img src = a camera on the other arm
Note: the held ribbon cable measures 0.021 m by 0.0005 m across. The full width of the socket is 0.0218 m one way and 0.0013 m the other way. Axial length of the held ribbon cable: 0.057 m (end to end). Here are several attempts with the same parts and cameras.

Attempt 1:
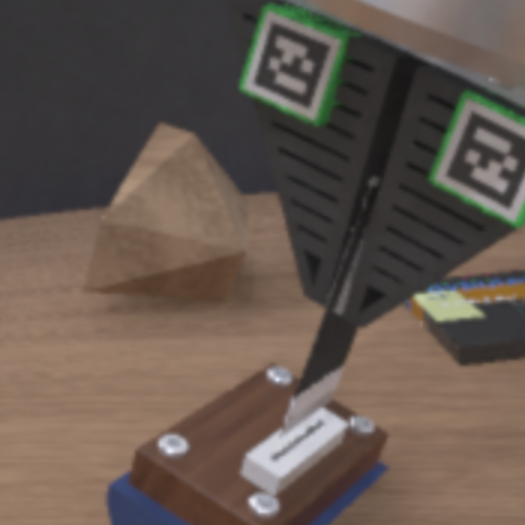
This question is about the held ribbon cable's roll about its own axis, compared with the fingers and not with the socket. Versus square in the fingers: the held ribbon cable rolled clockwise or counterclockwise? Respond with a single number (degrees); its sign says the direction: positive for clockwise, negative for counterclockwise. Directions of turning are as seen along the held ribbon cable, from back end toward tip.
0
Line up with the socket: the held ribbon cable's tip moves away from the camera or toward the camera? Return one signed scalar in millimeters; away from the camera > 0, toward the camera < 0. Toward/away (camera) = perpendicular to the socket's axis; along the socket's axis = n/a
-0.2
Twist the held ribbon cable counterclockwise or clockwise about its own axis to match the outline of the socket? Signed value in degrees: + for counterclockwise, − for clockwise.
0
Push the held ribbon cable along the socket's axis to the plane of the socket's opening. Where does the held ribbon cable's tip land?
(298, 438)

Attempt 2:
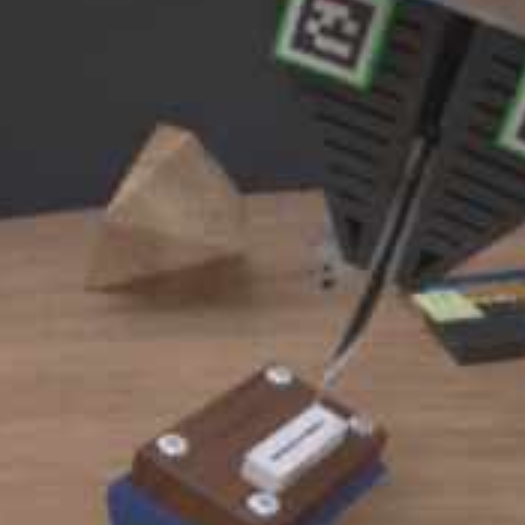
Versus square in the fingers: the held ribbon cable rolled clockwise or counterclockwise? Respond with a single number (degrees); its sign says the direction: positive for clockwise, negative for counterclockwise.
0
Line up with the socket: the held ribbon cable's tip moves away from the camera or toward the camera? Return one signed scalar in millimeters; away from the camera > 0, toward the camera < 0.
0.9
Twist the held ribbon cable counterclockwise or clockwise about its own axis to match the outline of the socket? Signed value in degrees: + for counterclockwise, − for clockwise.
-10
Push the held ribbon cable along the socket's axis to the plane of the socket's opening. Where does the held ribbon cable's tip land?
(308, 444)

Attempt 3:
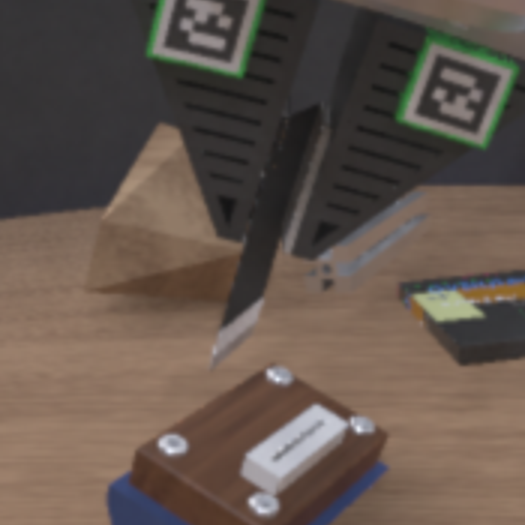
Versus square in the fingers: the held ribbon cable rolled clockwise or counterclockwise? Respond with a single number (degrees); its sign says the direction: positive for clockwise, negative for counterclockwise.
24
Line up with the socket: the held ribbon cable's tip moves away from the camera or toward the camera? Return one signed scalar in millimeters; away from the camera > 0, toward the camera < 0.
-10.7
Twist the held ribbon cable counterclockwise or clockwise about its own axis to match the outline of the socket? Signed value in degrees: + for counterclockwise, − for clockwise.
-8
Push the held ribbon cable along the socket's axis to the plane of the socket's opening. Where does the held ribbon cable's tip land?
(221, 384)

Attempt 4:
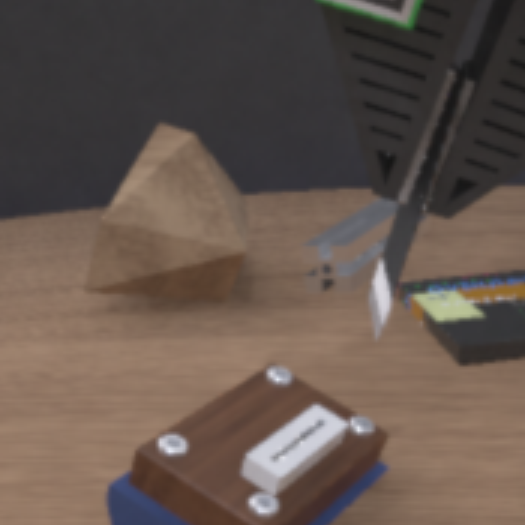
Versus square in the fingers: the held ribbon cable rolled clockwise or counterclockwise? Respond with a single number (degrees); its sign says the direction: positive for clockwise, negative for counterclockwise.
-7
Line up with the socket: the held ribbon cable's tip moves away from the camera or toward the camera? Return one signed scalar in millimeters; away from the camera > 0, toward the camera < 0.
-13.5
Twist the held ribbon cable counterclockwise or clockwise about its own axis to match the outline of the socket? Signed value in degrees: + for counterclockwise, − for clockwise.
-33
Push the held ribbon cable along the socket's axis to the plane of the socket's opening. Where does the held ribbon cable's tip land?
(335, 416)

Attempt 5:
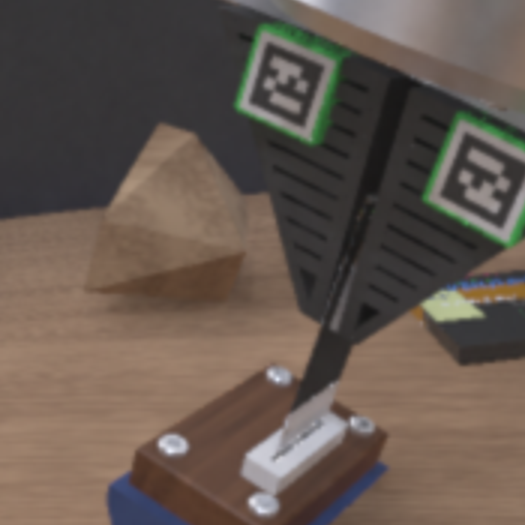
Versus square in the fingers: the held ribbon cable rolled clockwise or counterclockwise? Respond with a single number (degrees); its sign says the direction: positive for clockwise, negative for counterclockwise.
0
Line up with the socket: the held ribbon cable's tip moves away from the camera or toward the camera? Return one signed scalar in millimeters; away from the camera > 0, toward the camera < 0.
0.0
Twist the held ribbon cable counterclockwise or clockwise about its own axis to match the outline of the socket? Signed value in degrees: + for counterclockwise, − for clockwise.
0
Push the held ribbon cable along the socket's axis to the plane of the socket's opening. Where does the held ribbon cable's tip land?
(299, 439)

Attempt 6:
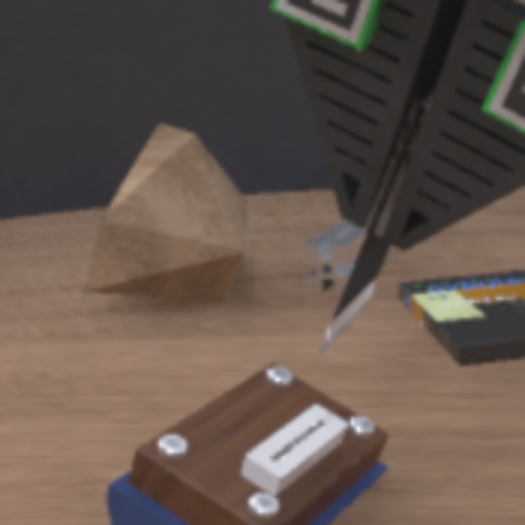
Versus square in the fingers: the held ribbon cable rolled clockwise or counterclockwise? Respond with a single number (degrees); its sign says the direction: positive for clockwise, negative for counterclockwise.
0
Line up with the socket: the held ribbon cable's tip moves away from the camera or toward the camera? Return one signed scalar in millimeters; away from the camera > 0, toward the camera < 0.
-5.8
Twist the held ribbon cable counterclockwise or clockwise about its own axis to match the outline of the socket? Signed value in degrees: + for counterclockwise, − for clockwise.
-6
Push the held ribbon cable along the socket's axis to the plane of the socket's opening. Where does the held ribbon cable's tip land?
(306, 425)

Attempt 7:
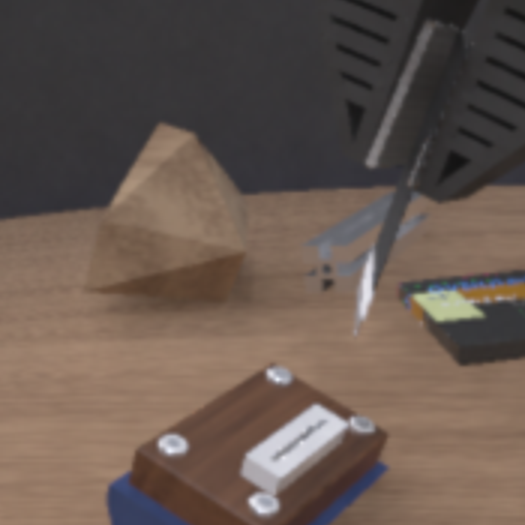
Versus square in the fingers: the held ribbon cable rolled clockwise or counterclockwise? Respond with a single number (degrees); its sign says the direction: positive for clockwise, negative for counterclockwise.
-27
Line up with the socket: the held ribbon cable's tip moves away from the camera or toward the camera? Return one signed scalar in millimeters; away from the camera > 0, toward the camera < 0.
3.3
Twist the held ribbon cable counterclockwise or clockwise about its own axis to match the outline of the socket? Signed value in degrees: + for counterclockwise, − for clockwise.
-27
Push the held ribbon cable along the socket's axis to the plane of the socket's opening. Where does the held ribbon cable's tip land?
(304, 450)

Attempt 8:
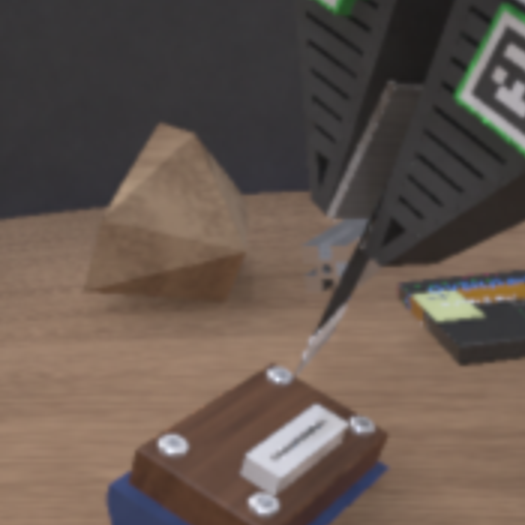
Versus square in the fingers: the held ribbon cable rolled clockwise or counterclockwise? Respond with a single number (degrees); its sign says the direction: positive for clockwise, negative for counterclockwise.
-30
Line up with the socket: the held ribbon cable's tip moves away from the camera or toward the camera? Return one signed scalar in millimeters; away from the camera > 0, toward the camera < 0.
5.1
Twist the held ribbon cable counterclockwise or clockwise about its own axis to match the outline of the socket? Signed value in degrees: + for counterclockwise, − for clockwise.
-10
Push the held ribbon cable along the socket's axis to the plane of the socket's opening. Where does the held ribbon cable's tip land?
(280, 446)
